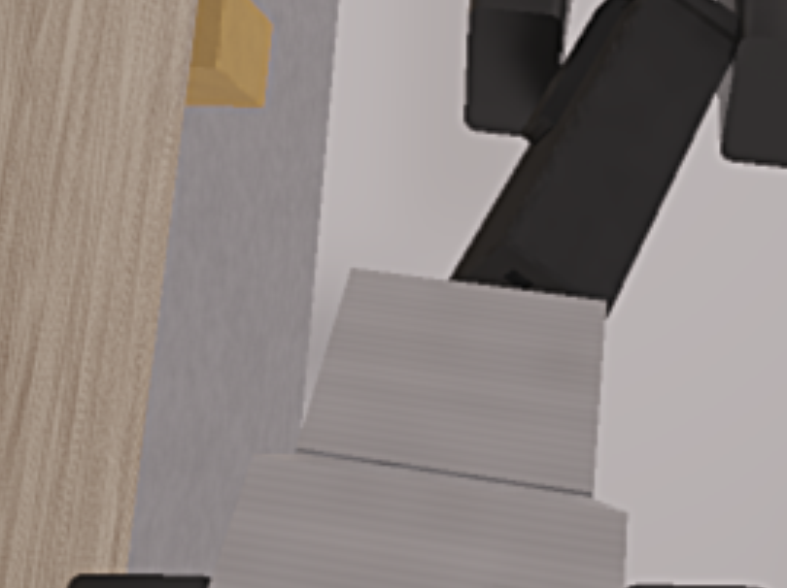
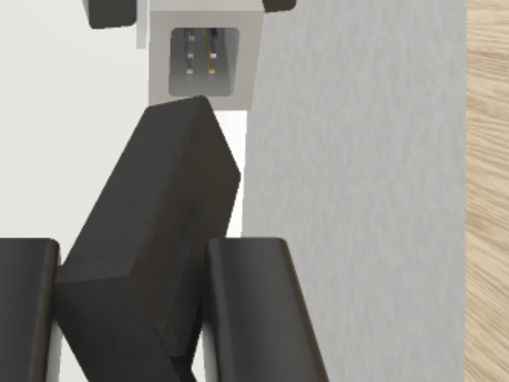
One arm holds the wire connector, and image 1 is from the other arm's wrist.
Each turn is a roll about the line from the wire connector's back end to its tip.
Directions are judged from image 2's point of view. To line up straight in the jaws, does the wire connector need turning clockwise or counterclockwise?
clockwise
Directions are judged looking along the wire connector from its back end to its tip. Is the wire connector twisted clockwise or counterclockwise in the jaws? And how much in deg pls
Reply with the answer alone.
25.0° counterclockwise
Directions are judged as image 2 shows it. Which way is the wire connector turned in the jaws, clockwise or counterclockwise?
counterclockwise
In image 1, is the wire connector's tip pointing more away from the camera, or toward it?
toward
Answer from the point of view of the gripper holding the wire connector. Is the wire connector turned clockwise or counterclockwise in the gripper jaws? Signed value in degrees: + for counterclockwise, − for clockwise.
25.0
